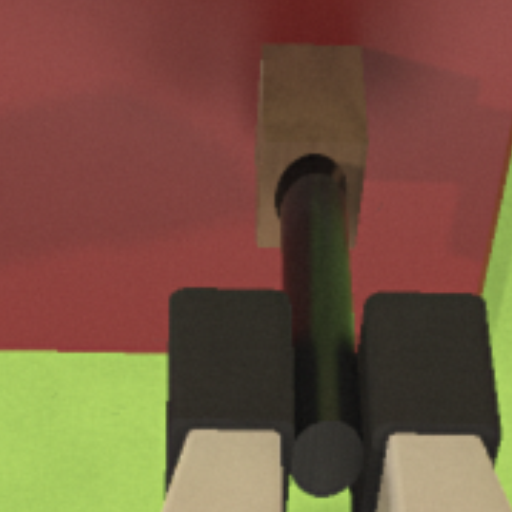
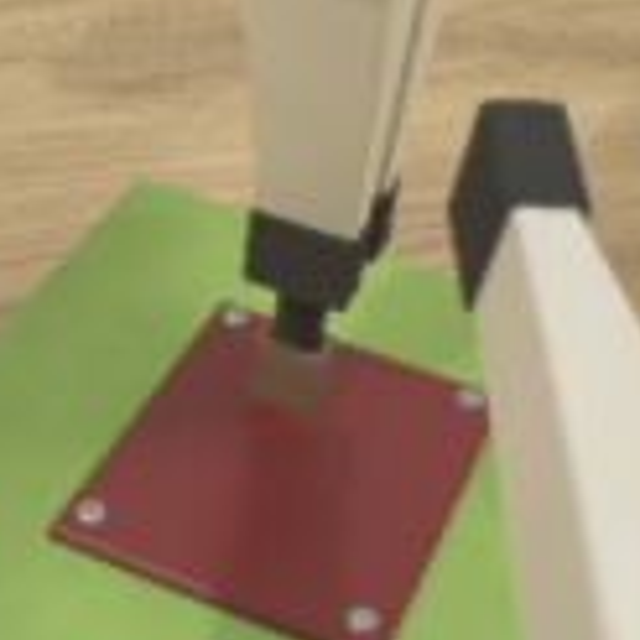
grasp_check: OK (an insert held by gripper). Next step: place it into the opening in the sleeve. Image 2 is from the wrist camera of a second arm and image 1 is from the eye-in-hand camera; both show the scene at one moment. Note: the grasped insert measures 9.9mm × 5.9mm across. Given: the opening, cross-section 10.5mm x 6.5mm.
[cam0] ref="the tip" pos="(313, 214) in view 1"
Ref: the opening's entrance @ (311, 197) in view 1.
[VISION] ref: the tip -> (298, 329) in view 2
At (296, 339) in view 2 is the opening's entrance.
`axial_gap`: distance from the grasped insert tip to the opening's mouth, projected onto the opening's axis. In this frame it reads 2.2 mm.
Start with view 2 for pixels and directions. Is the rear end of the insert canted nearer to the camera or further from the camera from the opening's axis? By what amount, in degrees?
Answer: 0°
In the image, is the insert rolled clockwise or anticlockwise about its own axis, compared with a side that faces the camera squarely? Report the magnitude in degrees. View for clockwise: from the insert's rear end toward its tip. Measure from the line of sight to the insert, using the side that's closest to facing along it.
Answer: Hard to tell from this view: probably between 29° clockwise and 7° anticlockwise. A closer look or another angle would help.
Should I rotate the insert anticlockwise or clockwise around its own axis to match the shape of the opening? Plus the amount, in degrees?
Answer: 0°
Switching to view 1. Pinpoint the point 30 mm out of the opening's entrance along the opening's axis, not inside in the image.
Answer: (323, 462)
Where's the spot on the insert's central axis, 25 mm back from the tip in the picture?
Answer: (324, 433)
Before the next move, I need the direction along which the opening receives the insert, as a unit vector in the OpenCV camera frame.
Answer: [0.02, -0.77, 0.64]
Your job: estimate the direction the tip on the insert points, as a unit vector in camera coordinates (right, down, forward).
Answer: [0.02, -0.77, 0.64]
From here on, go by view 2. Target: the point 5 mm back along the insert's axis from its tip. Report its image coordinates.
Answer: (301, 308)
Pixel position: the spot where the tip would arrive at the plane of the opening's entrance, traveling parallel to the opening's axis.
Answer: (296, 339)
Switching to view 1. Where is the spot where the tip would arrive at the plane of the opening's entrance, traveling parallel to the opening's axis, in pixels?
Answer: (312, 197)
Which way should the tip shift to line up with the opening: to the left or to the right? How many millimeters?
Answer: Left, 0.1 mm
